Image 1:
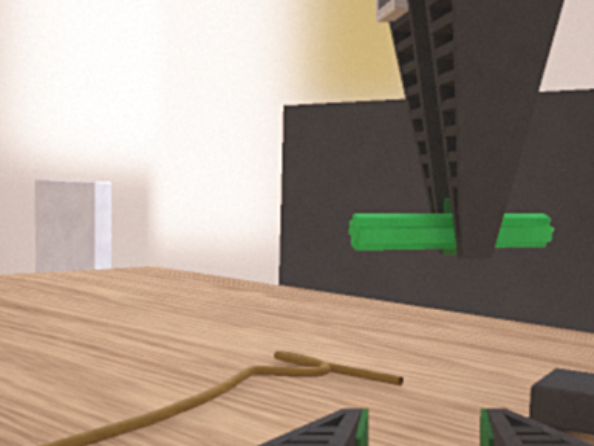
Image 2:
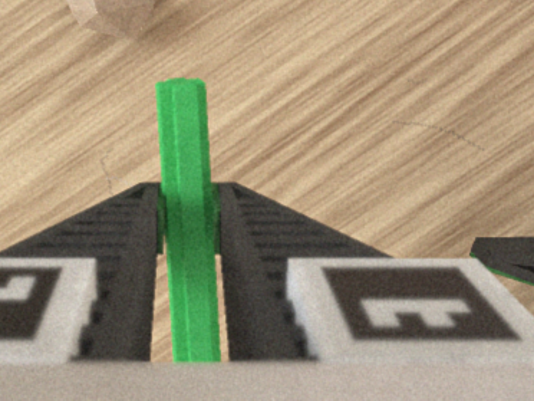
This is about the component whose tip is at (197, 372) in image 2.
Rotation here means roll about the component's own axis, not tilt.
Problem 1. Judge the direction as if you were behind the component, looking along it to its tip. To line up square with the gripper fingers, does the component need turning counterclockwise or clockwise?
clockwise
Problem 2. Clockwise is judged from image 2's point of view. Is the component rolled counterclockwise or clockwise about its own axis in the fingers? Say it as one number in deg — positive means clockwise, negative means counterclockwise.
-13
